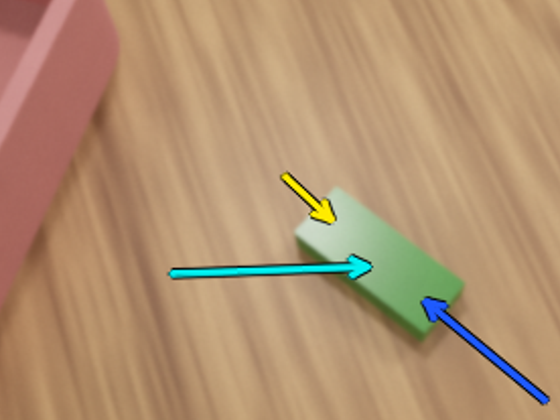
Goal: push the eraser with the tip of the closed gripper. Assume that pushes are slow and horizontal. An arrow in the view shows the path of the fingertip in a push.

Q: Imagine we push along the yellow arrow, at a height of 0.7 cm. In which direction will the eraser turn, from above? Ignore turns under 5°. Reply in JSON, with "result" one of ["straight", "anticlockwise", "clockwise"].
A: {"result": "straight"}
